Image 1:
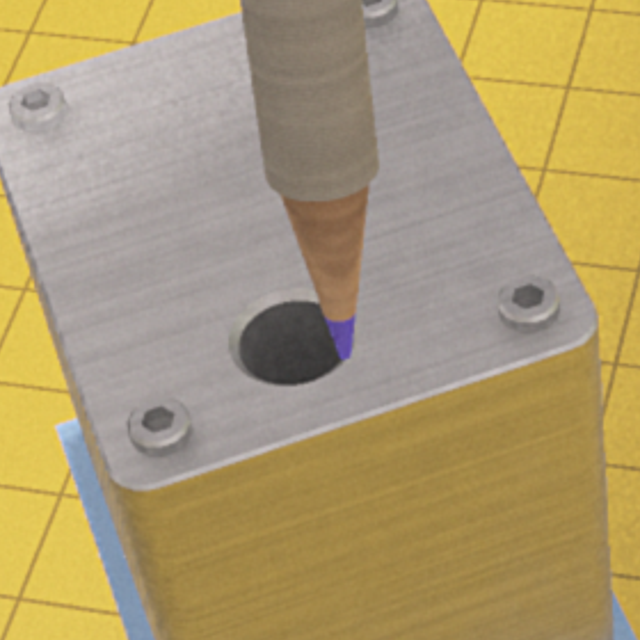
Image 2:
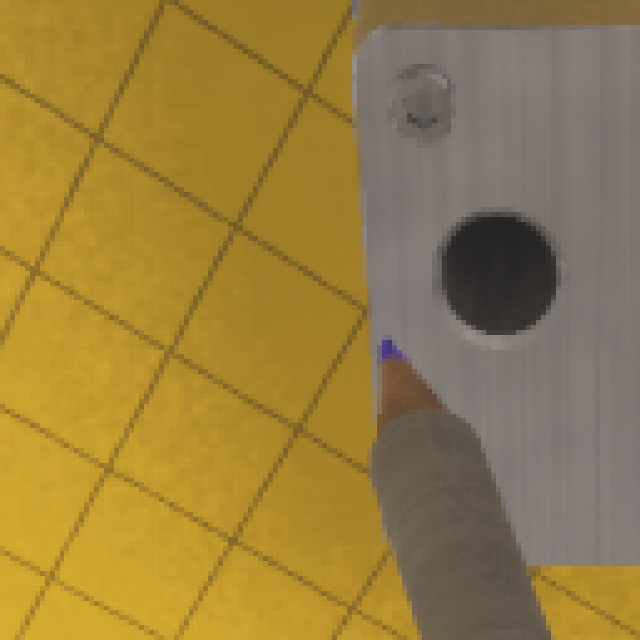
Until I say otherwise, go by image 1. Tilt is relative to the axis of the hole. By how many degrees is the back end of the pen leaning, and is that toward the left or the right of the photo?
2°, toward the right.
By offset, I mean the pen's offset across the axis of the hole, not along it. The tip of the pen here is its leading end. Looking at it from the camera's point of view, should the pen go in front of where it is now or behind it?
behind
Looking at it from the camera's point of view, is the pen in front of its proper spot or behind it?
front
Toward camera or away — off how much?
8.8 mm toward the camera.
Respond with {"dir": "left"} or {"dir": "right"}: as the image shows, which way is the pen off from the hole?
{"dir": "right"}
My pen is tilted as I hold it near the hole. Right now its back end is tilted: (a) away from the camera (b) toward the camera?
a
